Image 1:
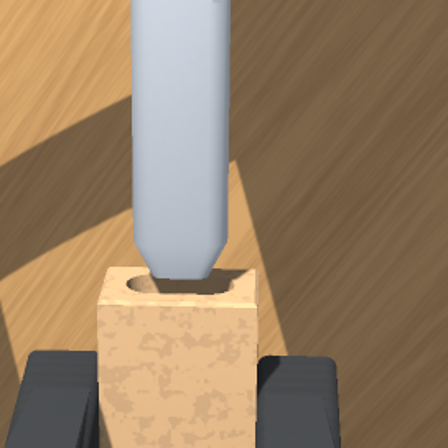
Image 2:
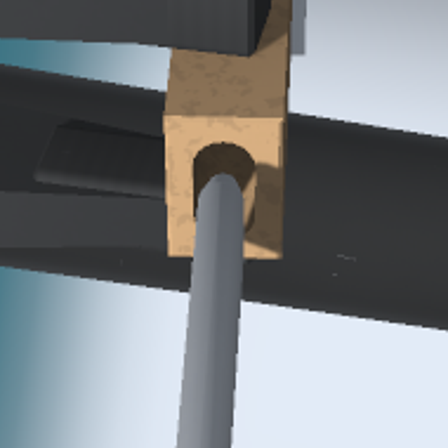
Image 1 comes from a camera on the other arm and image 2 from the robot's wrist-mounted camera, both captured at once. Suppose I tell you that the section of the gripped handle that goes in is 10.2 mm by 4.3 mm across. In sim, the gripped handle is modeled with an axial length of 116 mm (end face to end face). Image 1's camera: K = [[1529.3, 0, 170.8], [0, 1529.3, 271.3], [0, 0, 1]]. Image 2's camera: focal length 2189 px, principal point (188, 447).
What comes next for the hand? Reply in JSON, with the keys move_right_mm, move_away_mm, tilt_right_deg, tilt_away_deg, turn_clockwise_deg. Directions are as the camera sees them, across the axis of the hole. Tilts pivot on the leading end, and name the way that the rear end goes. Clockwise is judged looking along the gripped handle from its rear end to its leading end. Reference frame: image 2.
{"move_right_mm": 0.0, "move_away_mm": 0.0, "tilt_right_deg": 0, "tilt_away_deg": 0, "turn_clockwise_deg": 0}
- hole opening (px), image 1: (180, 284)
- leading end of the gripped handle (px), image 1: (180, 274)
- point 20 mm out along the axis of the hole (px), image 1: (180, 105)
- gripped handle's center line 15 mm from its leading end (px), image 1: (180, 141)
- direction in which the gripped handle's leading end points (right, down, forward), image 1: [0.00, 0.94, 0.34]
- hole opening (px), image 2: (224, 191)
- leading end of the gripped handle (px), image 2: (223, 199)
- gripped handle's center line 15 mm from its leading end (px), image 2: (215, 303)
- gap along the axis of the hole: 1.1 mm
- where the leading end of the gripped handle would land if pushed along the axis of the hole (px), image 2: (224, 191)
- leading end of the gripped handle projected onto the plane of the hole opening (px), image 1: (180, 284)
